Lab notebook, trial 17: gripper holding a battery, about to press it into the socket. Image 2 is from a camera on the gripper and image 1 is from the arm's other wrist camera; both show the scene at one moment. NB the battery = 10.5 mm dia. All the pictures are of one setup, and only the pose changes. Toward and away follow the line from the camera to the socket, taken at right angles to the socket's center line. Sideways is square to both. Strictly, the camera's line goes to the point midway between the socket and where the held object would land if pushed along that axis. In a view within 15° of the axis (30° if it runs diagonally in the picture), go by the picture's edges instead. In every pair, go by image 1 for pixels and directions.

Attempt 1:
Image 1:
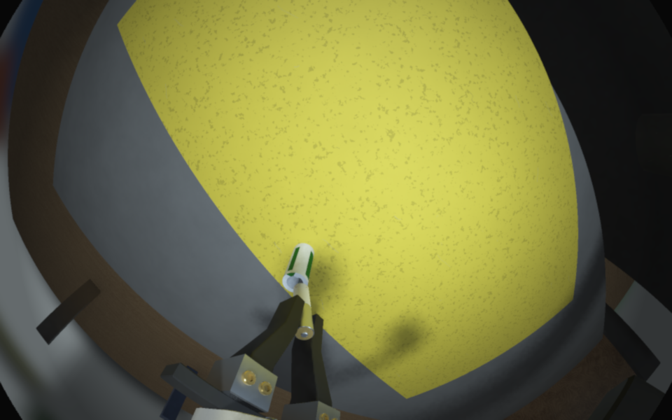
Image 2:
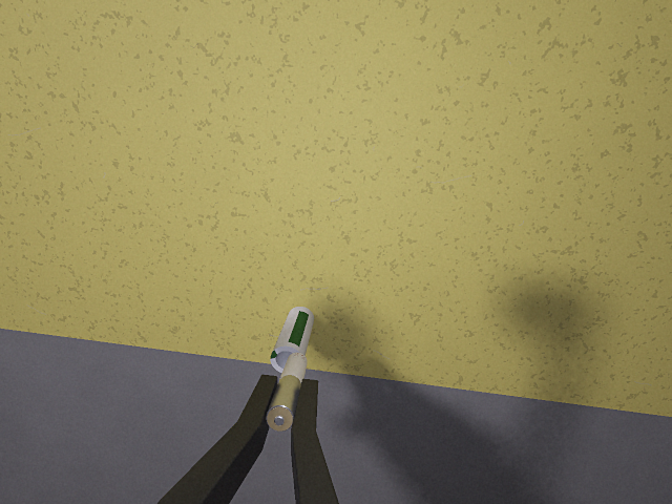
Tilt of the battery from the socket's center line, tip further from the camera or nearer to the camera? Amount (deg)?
Further, 8 deg

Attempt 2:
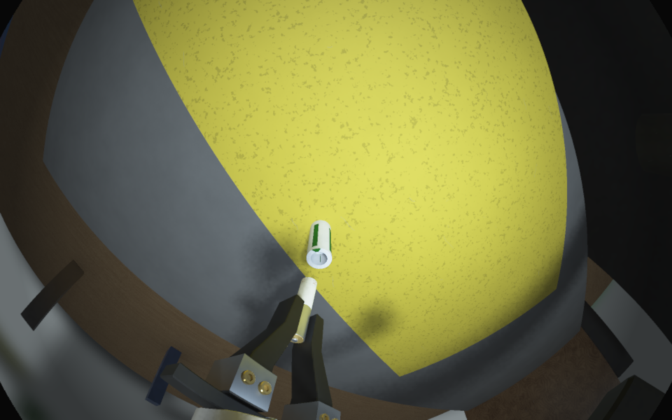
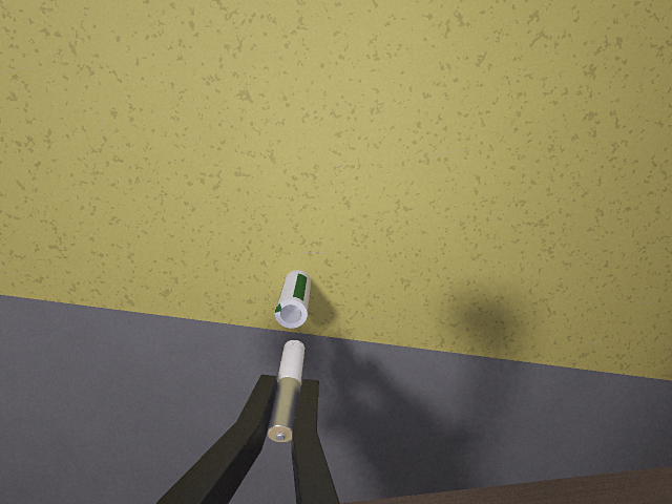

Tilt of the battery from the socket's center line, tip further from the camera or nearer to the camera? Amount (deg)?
Nearer, 5 deg

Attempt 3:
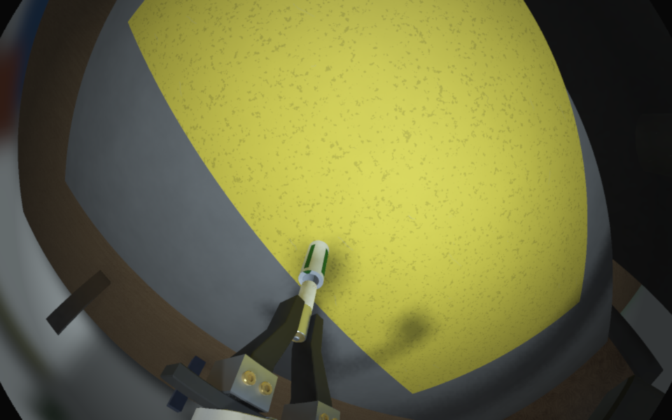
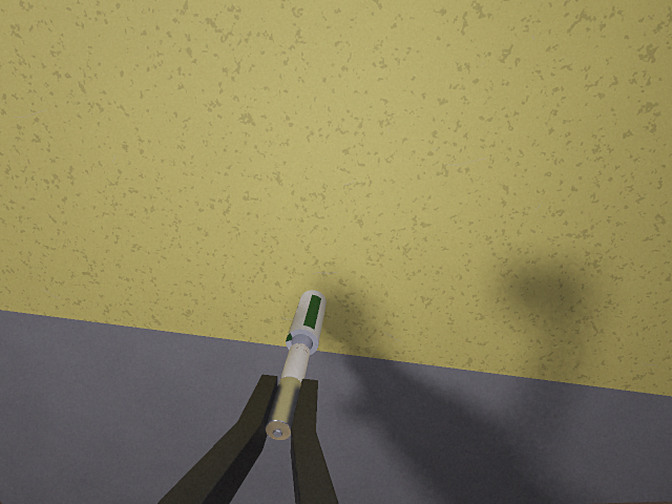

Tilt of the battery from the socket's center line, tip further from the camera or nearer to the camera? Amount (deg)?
0 deg

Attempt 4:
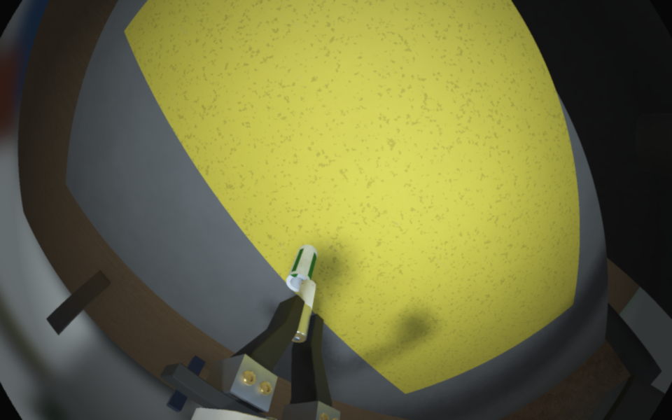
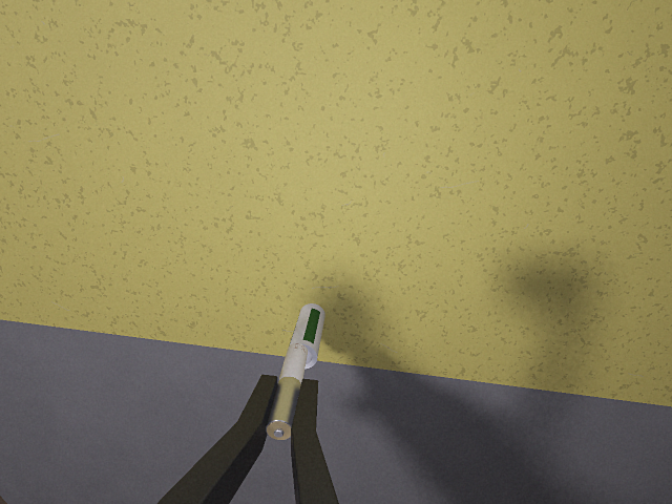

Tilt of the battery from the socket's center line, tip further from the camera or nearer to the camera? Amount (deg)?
Nearer, 1 deg

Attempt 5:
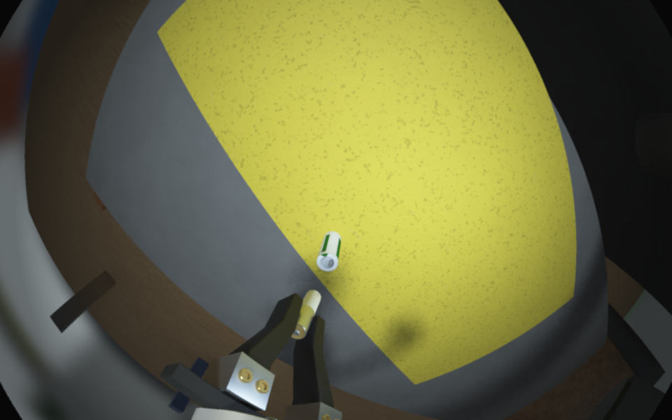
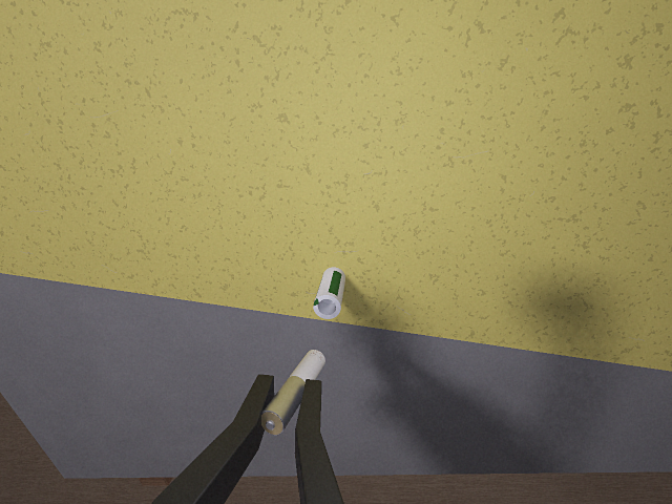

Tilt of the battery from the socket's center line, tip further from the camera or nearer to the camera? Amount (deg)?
Further, 14 deg

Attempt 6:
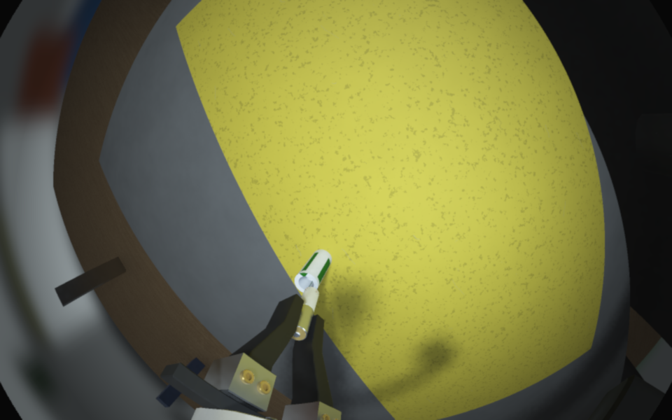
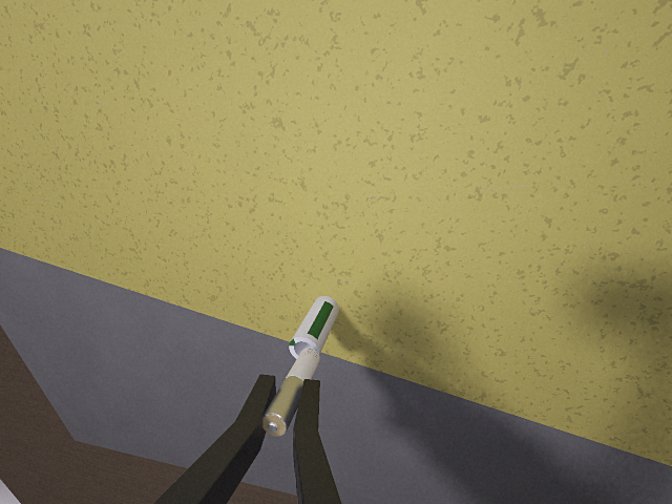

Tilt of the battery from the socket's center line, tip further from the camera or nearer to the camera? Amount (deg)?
Further, 7 deg
